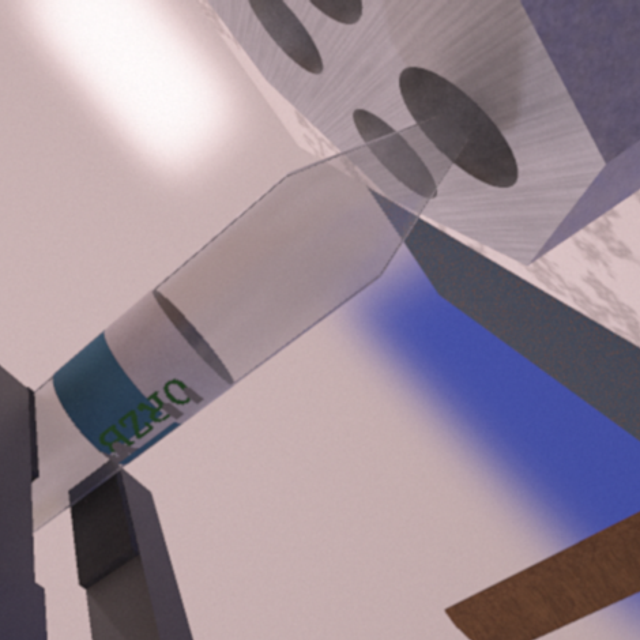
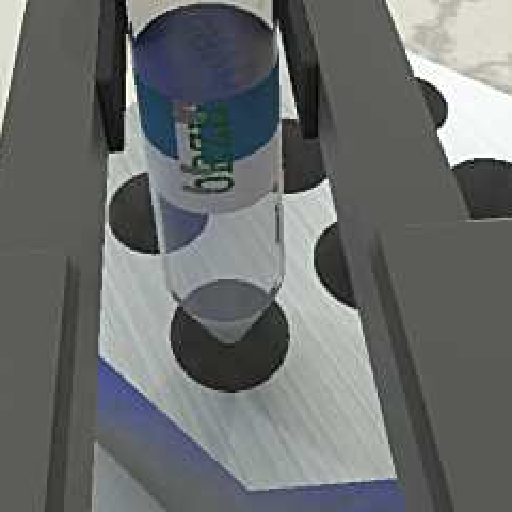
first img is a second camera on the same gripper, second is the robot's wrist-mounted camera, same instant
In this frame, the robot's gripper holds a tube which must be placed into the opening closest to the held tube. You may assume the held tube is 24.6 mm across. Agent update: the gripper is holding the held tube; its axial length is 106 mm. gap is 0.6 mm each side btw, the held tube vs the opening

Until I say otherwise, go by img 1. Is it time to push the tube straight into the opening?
Yes. It's lined up and straight, so push it straight in.
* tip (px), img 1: (452, 129)
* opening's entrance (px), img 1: (455, 128)
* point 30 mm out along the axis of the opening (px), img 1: (296, 255)
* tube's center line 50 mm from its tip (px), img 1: (205, 326)
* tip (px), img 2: (229, 330)
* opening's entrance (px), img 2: (229, 332)
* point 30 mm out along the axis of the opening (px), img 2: (221, 242)
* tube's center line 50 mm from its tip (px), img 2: (214, 170)
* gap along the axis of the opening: 0 mm
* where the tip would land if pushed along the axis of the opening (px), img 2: (229, 330)
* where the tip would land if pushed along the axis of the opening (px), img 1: (453, 128)
